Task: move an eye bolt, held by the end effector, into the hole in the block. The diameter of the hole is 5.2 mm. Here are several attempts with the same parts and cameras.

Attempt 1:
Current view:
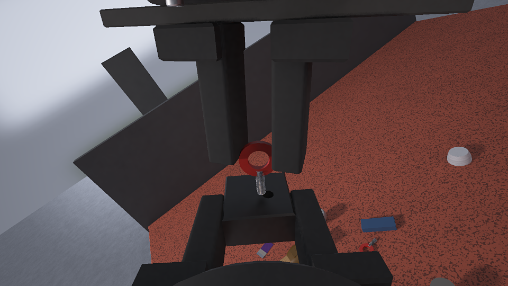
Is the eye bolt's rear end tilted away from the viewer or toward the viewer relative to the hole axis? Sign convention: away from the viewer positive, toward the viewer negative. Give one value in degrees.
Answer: 0
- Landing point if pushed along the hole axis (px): x=261, y=196
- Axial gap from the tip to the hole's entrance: 2 mm

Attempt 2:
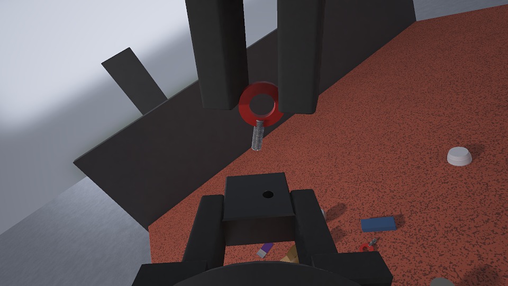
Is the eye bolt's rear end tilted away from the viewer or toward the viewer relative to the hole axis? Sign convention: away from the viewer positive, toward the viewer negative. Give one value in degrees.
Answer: -2
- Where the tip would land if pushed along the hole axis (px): x=260, y=202
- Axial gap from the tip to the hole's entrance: 29 mm
